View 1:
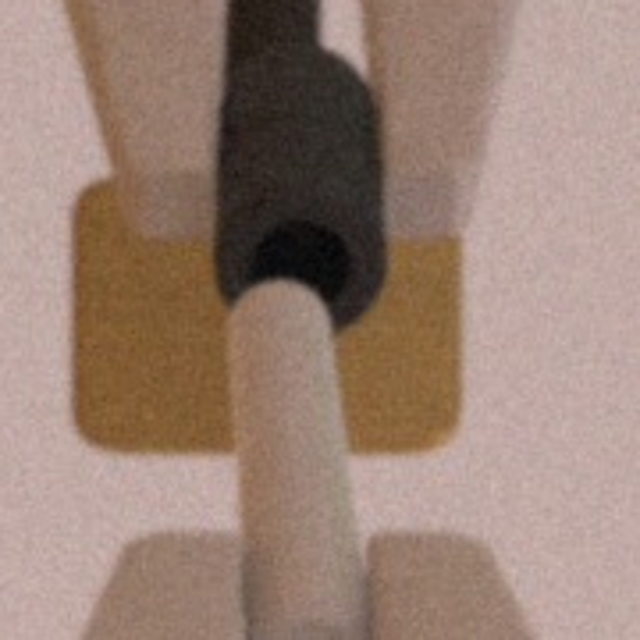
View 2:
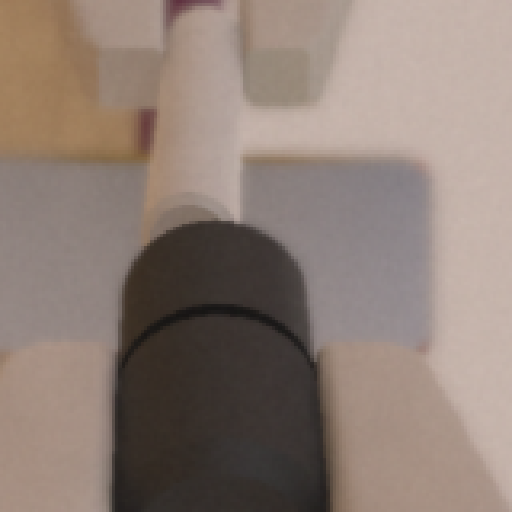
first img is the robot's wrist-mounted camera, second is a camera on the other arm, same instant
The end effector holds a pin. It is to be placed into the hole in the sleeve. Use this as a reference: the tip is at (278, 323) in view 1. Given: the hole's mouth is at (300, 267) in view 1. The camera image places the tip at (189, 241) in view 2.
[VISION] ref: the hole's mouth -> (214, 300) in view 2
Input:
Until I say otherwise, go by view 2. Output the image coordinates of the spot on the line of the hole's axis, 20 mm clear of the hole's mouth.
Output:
(209, 151)
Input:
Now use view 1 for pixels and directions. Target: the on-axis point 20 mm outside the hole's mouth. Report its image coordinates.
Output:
(305, 435)
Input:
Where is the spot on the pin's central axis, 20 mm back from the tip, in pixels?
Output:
(294, 489)
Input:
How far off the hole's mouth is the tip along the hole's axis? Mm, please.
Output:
6.9 mm
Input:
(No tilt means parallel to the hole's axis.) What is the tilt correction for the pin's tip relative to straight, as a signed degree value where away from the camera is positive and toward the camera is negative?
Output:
-3°
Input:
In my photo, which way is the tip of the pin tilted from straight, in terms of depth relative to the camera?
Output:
Away from the camera
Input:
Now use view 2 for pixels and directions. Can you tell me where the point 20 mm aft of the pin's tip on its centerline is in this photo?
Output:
(199, 120)
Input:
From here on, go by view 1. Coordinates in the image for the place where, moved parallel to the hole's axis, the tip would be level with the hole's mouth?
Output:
(277, 269)
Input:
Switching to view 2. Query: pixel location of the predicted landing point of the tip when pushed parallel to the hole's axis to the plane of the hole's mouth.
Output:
(189, 297)
